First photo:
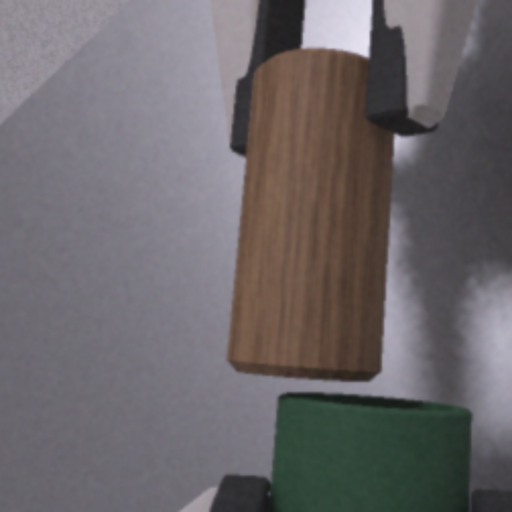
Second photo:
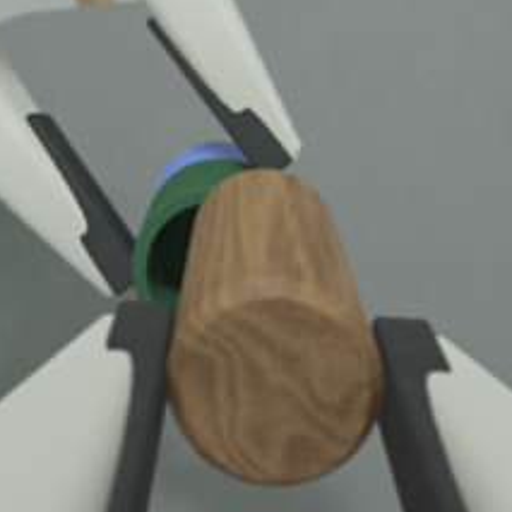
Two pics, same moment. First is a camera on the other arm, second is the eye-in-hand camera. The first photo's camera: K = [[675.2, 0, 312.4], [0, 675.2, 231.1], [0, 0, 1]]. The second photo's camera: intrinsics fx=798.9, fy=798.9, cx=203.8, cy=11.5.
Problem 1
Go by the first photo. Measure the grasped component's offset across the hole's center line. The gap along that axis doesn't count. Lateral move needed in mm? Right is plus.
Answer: 9.8 mm
